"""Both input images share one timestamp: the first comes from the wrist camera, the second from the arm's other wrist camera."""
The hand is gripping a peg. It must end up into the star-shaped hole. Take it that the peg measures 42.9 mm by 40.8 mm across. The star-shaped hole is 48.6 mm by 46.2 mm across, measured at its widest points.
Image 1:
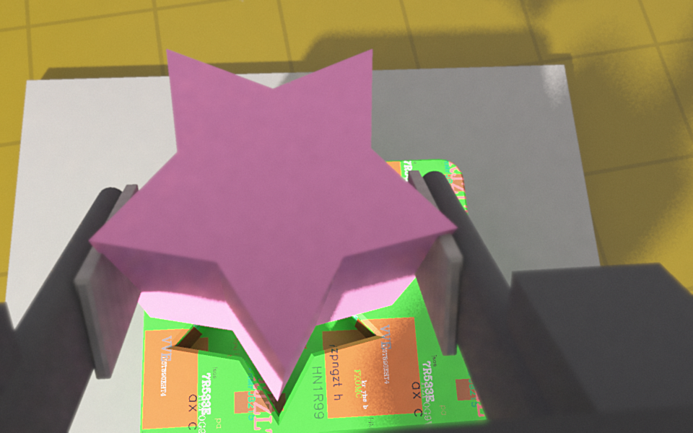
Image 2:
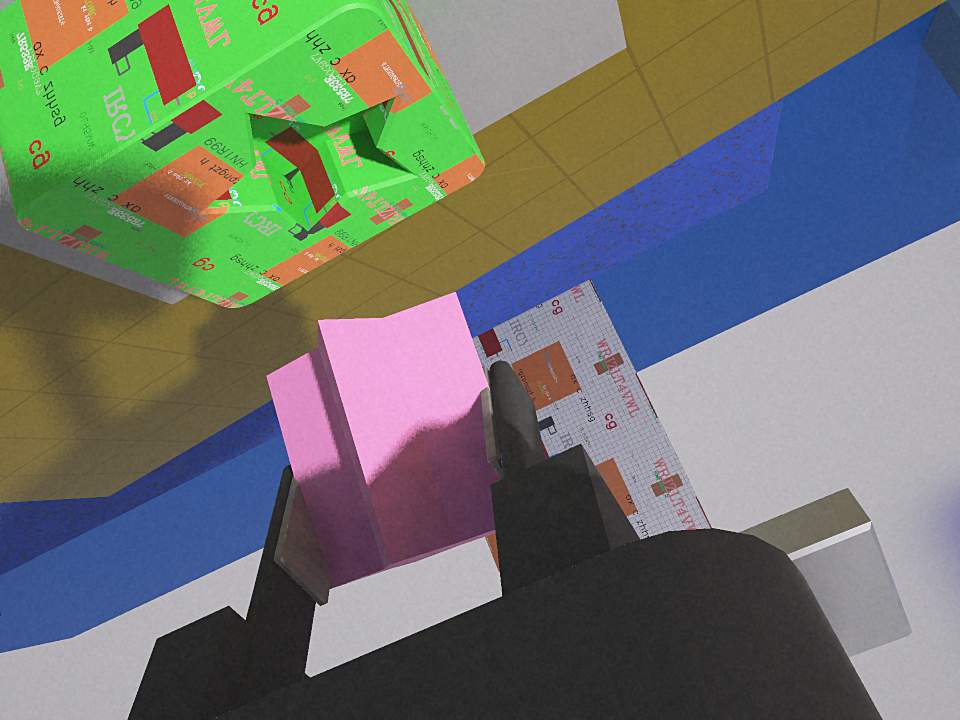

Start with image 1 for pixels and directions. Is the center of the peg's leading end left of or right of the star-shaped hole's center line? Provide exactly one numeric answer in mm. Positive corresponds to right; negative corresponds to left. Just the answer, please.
2
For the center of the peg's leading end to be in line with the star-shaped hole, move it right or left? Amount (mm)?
Left, 2 mm
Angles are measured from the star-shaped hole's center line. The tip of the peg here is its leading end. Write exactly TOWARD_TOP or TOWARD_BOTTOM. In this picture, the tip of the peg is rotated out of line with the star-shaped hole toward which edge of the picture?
TOWARD_BOTTOM
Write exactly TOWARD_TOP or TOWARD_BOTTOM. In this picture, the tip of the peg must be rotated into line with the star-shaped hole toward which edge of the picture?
TOWARD_TOP
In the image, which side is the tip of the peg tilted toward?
Left
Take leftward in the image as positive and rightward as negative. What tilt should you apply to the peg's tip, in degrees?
-4°
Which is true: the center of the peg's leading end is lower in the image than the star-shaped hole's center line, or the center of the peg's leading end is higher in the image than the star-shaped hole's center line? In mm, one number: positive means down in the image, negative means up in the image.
1
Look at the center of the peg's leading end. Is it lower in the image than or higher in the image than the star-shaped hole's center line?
Lower
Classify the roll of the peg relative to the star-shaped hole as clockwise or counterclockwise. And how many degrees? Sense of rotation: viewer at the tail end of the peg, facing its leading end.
Counterclockwise, 1°
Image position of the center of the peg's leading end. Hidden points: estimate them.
[272, 272]
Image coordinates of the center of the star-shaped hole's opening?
[275, 307]
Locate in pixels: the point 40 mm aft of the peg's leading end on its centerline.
[276, 190]
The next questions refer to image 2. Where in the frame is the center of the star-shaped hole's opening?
[318, 172]
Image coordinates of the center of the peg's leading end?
[373, 341]
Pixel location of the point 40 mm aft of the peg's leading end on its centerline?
[433, 531]
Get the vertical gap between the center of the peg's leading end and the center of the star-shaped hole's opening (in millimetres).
42 mm
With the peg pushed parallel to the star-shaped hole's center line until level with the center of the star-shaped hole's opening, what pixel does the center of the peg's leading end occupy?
[309, 173]
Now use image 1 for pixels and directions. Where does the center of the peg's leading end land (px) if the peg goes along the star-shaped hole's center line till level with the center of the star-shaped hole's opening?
[282, 312]
